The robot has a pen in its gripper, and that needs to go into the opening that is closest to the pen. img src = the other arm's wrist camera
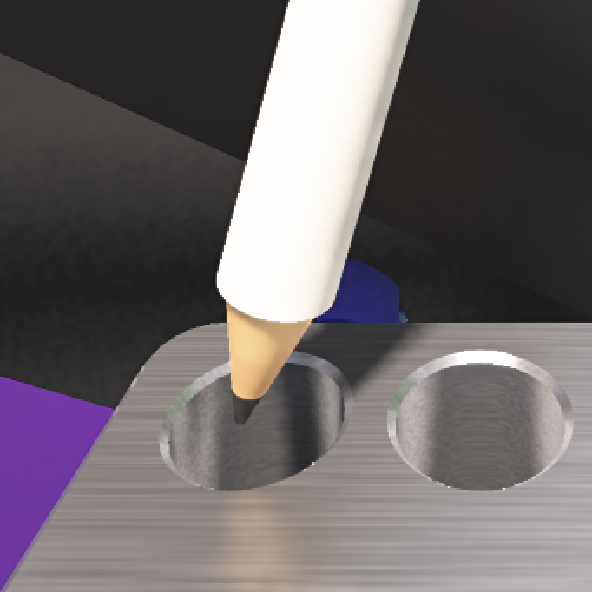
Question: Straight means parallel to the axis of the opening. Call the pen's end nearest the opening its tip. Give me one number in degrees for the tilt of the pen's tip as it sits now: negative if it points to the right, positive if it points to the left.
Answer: +16°
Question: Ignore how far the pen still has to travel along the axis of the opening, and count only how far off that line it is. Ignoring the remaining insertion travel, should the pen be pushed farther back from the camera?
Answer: Yes.
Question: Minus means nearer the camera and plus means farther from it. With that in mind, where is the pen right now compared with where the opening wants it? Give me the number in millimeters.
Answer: -2.6 mm
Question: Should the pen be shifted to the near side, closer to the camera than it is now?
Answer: No
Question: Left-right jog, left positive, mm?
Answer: -1.7 mm
